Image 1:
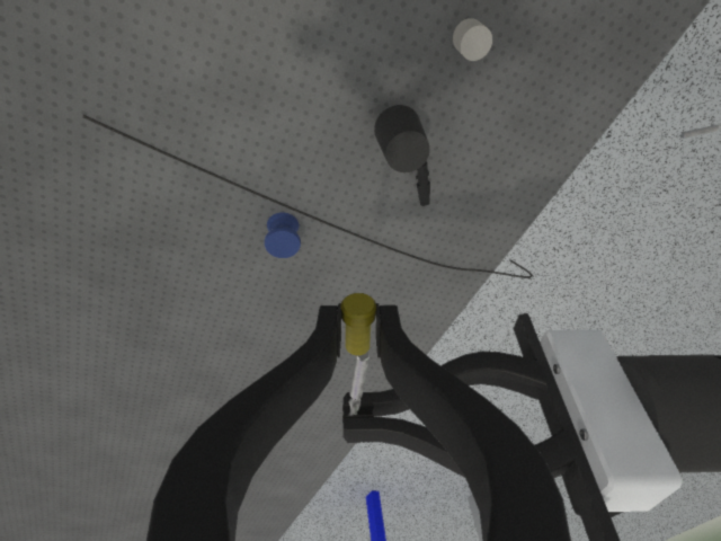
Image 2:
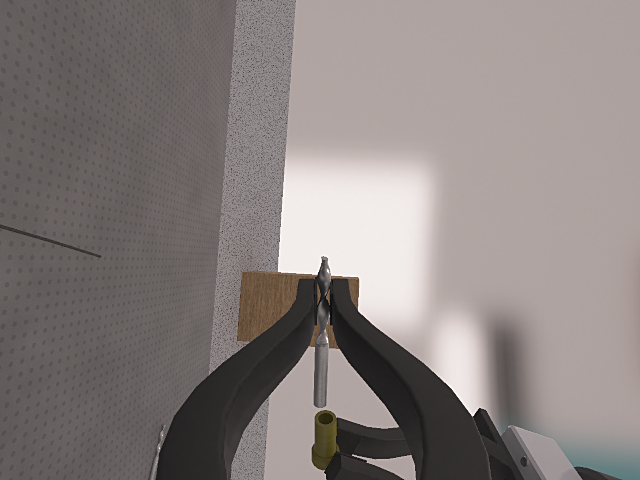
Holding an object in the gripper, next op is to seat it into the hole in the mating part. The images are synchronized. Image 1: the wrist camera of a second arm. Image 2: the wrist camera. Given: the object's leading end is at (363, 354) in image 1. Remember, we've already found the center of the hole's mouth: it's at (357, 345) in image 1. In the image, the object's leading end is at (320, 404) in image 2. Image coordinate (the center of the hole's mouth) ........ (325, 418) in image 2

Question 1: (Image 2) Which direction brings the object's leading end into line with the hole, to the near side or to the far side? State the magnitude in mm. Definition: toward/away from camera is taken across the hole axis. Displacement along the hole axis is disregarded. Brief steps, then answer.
Image 2: leading end at (320, 404), hole at (325, 418)
Image 1: leading end at (363, 354), hole at (357, 345)
Let g be the gap along the axis, d the offset away from image 2's camera, and s the offset to the right in image 2
s ≈ -2.4 mm
In image 2 it looks 5.2 mm out along the axis: 0.72 g + 0.7 d + 0.01 s = 5.2
In image 1 it looks 2.3 mm across the axis (right is positive): -1.0 d + 0.04 s = 2.3
Solving: g = 9.6 mm, d = -2.4 mm
So: 2.4 mm to the far side

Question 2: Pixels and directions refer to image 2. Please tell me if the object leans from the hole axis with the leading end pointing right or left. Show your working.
Leading end at (320, 404)
50 mm back along its center line: (323, 294)
If it were straight, that would be at (319, 299)
The difference has a component of 3.6 px right
At about 2.59 px/mm, that's 3.6 / 2.59 = 1.4 mm
Its tail end leans asin(1.4 / 50) = 2° that way, so its leading end points left
So: left

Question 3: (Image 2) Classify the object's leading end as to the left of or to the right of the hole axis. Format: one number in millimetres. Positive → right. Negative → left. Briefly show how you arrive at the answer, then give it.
Leading end at (320, 404), hole at (325, 418)
Gap along the axis ≈ 9.6 mm
Pushed straight in, it lands at (320, 422)
Its miss has a component of 5.4 px left
Scale that way ≈ 2.31 px/mm
Offset = 5.4 / 2.31 = 2.3 mm
So: -2.3

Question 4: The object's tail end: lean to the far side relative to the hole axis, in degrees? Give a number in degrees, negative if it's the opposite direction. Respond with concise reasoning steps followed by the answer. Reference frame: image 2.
If it were straight, the object would be seen about 48° from end-on
It's seen about 53° from end-on
Its tail end leans 53 - 48 = 5° to the far side, so its leading end points to the near side
So: 5
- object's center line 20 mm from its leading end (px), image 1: (358, 382)
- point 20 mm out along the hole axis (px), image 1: (357, 374)
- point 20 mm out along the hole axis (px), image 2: (325, 380)
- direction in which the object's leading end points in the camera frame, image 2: [-0.03, 0.97, 0.25]
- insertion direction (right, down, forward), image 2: [0.00, 0.94, 0.33]
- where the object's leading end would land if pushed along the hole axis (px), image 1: (363, 340)
